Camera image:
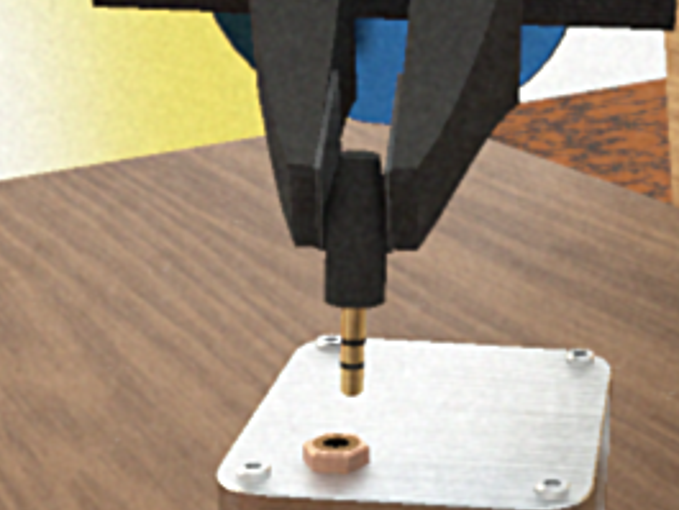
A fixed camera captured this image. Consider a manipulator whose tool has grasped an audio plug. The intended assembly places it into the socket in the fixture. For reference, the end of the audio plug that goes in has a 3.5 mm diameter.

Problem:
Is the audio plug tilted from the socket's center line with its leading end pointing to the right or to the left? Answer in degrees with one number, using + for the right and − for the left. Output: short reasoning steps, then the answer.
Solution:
Leading end at (351, 394)
30 mm back along its center line: (358, 188)
If it were straight, that would be at (353, 189)
The difference has a component of 5.2 px to the right
At about 7.4 px/mm, that's 5.2 / 7.4 = 0.7 mm
Its tail end leans asin(0.7 / 30) = 1° that way, so its leading end points to the left
Final answer: -1
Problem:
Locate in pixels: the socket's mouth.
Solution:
(336, 443)
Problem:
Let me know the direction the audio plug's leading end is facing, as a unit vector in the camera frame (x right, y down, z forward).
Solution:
[-0.08, 0.97, 0.24]
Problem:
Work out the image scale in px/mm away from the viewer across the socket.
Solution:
2.7
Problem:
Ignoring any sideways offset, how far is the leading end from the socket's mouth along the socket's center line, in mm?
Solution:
7.4 mm
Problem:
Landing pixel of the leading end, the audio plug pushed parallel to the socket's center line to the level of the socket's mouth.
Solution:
(350, 443)
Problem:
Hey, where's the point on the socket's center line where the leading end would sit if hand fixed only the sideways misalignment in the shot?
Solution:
(336, 394)
